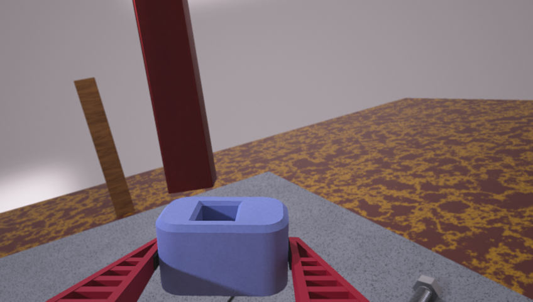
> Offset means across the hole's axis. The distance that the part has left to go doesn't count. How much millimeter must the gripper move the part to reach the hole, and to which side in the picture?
5.7 mm to the right
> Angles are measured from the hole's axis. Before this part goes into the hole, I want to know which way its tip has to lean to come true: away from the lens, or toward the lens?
Away from the lens
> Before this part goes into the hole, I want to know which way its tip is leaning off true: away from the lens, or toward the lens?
Toward the lens
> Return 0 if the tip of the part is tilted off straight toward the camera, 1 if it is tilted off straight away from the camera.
0
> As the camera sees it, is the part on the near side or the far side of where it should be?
the near side
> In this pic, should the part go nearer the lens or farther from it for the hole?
Farther
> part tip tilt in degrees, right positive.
6
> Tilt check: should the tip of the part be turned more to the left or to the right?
left
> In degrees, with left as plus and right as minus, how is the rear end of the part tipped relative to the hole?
+6°
